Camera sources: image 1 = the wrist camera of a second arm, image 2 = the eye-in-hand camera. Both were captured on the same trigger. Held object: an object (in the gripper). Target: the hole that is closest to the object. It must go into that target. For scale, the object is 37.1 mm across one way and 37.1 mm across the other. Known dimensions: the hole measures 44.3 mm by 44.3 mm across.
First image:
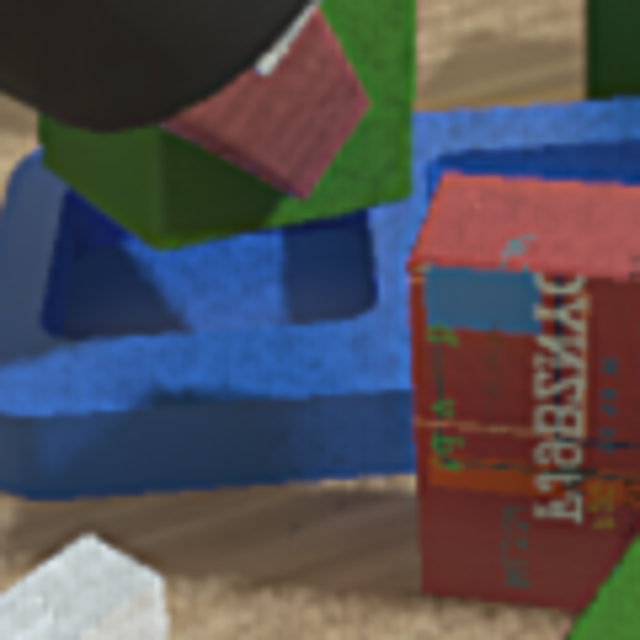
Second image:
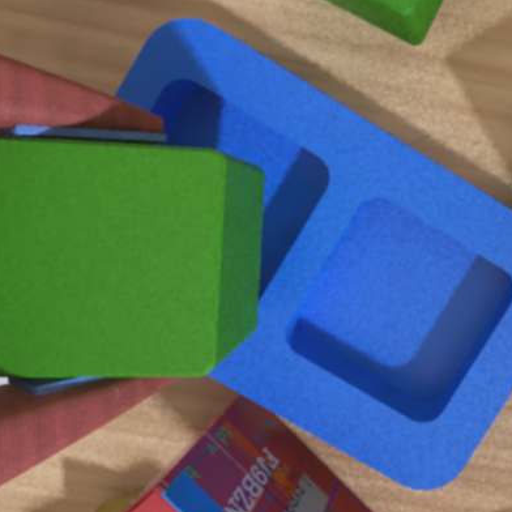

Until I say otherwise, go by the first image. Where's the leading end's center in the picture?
(223, 182)
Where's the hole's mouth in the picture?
(212, 243)
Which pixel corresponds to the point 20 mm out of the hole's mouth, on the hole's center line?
(198, 114)
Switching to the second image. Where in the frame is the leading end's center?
(170, 247)
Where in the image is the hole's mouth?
(210, 199)
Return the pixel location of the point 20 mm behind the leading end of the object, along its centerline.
(125, 254)
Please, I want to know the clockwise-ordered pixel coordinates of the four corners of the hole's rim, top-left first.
(174, 68), (339, 169), (245, 324), (81, 229)
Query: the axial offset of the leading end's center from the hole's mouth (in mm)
14.5
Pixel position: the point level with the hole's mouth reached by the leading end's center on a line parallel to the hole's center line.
(202, 238)
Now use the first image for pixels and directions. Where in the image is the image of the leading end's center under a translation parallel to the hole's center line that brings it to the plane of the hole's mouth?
(233, 276)
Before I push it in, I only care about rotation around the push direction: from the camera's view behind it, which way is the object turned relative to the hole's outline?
Counterclockwise
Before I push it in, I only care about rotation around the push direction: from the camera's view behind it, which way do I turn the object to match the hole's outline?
Clockwise
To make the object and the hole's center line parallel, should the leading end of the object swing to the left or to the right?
Right
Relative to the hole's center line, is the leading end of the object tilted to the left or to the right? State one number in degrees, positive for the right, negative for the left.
-4
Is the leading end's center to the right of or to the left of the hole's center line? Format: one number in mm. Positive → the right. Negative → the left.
2.3
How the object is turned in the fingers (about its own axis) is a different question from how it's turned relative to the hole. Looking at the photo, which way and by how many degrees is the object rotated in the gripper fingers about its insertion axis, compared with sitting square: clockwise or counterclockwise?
clockwise, 7°
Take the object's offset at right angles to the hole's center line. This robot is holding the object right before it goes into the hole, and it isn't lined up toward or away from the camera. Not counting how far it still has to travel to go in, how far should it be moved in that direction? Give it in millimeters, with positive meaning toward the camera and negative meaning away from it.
-9.4 mm
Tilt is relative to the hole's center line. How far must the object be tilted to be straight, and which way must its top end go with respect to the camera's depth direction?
8 degrees, top end toward the camera
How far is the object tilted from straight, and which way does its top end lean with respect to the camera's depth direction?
8 degrees, top end away from the camera
